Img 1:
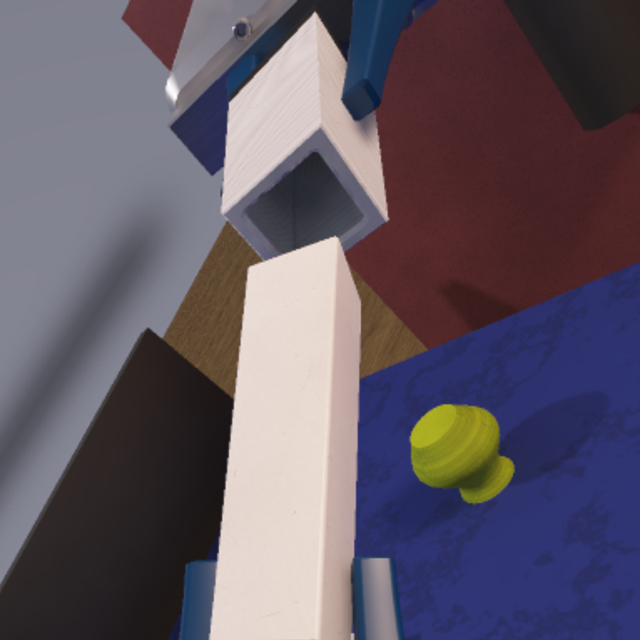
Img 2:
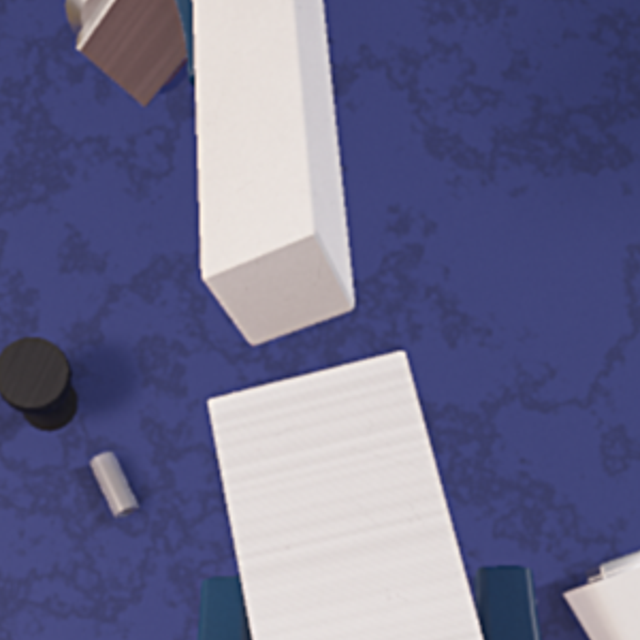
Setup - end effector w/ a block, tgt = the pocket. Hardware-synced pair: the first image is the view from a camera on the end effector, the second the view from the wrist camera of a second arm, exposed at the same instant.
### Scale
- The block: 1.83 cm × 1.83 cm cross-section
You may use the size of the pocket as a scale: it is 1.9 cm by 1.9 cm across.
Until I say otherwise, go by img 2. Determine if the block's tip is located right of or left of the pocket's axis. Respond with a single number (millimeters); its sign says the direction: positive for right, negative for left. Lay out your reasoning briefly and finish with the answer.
Tip at (280, 294), pocket at (310, 424)
Gap along the axis ≈ 22.8 mm
Pushed straight in, it lands at (309, 423)
Its miss has a component of 0.7 px left
Scale that way ≈ 6.92 px/mm
Offset = 0.7 / 6.92 = 0.1 mm
Final answer: -0.1
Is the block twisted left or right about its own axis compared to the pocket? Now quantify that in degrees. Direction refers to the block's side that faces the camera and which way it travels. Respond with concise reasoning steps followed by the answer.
Across its tip, its midline runs from (230, 313) to (333, 274)
Matched to the pocket, that would run from (225, 303) to (337, 285)
So it's rolled about 17° left
Final answer: left, 17°
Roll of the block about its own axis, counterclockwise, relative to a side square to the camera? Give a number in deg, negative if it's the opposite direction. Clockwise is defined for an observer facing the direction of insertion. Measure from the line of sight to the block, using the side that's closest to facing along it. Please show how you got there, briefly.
Across its tip, its midline runs from (230, 313) to (333, 274)
Square to the camera, that would run from (225, 300) to (337, 288)
So it's rolled about 20° clockwise
Final answer: -20
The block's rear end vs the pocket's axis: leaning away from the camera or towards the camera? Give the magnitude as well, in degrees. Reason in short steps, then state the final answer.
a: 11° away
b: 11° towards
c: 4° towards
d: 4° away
Tip at (280, 294)
50 mm back along its center line: (264, 61)
If it were straight, that would be at (225, 52)
The difference has a component of 19.0 px away from the camera
At about 5.49 px/mm, that's 19.0 / 5.49 = 3.5 mm
Its rear end leans asin(3.5 / 50) = 4° that way, so its tip points towards the camera
Final answer: d
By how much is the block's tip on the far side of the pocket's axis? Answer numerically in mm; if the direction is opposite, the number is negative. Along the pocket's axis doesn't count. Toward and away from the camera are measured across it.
-0.3
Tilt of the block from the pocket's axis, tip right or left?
left
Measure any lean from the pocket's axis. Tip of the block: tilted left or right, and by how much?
Left by 7°
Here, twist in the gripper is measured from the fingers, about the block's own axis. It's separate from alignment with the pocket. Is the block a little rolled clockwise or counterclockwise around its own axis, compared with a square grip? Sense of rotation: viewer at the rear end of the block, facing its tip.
counterclockwise
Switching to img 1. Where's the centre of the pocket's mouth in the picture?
(304, 218)
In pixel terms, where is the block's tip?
(305, 285)
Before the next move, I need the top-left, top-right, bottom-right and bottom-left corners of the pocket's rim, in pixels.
(243, 215), (316, 151), (365, 220), (294, 273)
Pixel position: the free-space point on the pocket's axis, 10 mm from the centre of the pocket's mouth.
(305, 246)
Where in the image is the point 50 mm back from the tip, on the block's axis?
(291, 503)
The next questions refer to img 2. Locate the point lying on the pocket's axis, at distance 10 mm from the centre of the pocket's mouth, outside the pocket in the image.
(297, 366)
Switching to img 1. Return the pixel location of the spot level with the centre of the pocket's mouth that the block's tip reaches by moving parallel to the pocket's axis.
(304, 216)
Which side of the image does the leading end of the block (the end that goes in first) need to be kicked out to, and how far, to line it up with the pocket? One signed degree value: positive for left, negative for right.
4°
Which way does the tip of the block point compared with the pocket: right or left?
Right
